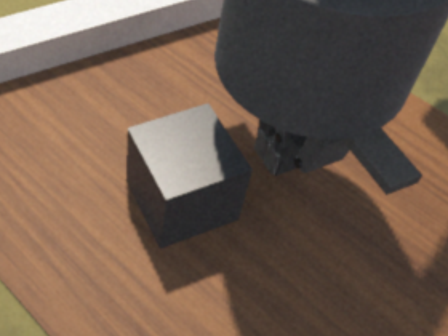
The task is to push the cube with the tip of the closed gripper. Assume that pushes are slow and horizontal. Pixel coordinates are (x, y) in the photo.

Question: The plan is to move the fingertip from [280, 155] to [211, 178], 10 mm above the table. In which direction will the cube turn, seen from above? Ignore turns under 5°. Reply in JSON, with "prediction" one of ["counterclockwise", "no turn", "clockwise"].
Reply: {"prediction": "no turn"}
